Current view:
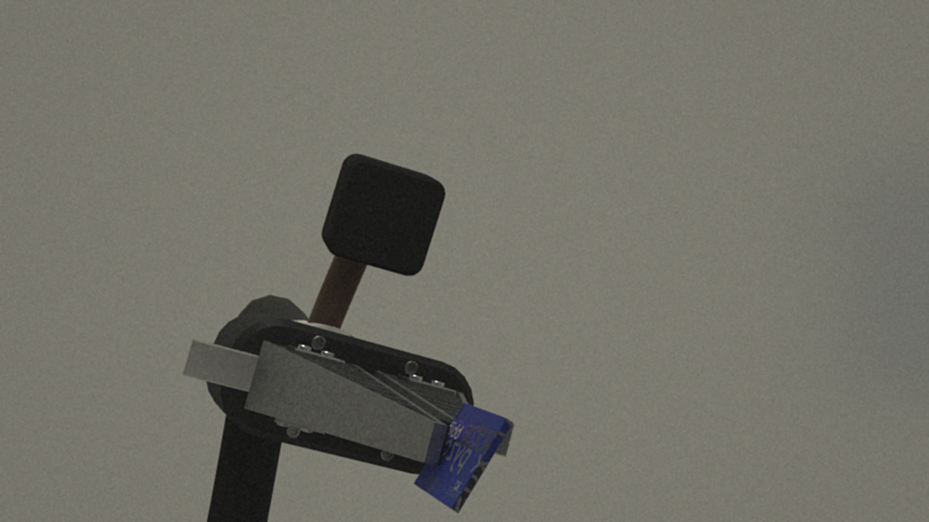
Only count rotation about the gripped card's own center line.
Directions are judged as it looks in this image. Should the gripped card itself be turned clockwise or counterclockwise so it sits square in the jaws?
counterclockwise
